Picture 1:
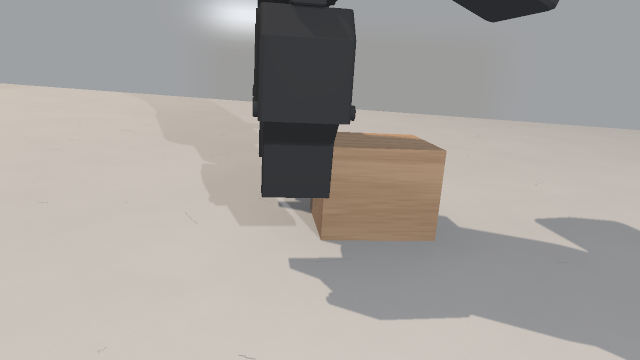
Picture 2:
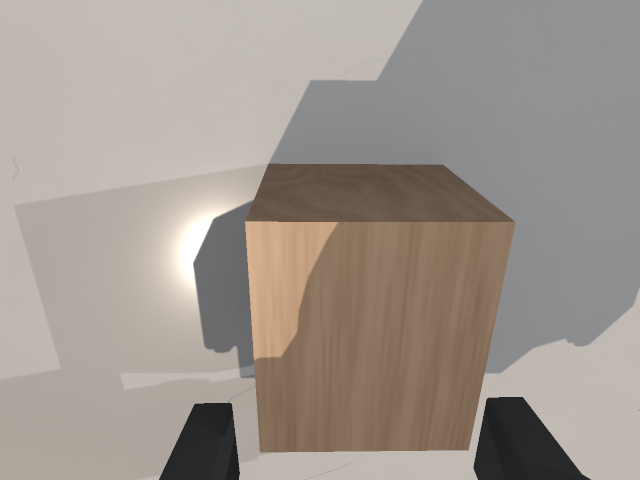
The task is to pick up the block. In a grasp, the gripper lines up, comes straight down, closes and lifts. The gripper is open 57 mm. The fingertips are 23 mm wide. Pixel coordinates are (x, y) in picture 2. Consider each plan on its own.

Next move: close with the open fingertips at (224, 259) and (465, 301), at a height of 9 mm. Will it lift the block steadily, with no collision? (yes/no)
yes

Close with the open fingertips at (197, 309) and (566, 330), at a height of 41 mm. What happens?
The fingers miss it, and close on air.

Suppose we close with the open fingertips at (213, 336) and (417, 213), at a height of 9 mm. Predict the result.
A finger hits the block on the way in.

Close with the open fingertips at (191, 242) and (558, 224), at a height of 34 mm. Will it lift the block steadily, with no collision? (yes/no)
yes

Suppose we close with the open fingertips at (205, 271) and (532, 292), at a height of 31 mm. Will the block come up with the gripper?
Yes

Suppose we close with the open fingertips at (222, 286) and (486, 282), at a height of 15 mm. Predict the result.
It's held firmly, and lifts cleanly.

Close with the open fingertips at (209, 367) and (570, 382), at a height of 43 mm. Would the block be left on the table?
Yes.

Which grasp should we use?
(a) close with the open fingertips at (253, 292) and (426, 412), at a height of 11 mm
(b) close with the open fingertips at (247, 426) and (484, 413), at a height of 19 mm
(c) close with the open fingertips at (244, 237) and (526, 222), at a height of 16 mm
(c)
